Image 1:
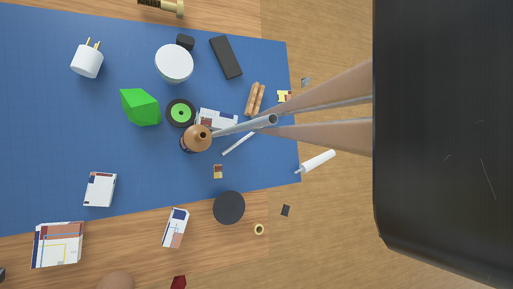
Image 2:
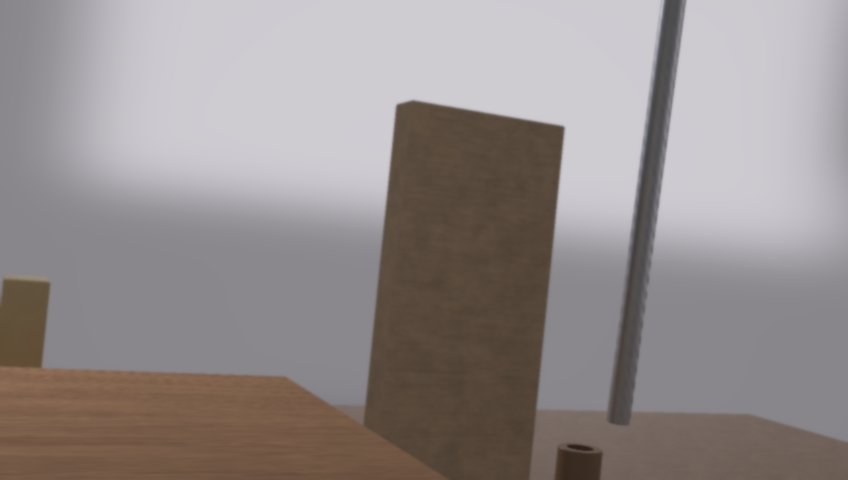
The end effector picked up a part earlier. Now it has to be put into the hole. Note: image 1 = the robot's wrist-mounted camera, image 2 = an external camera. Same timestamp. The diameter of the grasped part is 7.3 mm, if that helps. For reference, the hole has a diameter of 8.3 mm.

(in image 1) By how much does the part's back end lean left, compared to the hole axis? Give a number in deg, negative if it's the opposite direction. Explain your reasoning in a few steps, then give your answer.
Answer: Tip at (213, 134)
50 mm back along its center line: (223, 132)
If it were straight, that would be at (224, 129)
The difference has a component of 0.3 px left
At about 0.86 px/mm, that's 0.3 / 0.86 = 0.3 mm
Its back end leans asin(0.3 / 50) = 0° that way
Answer: 0
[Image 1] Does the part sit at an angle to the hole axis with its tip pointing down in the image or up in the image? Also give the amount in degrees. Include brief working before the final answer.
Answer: Tip at (213, 134)
50 mm back along its center line: (223, 132)
If it were straight, that would be at (224, 129)
The difference has a component of 2.7 px down in the image
At about 0.88 px/mm, that's 2.7 / 0.88 = 3.1 mm
Its back end leans asin(3.1 / 50) = 4° that way, so its tip points up in the image
Answer: 4 degrees up
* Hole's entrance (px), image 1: (203, 134)
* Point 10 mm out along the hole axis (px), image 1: (204, 134)
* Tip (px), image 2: (617, 422)
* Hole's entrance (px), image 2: (580, 447)
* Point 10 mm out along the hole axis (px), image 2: (583, 414)
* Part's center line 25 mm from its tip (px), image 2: (628, 342)
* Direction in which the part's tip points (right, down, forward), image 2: [-0.12, 0.99, 0.05]
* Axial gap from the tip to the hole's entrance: 7.9 mm
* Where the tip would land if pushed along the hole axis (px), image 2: (615, 448)
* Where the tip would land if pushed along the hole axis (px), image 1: (212, 135)
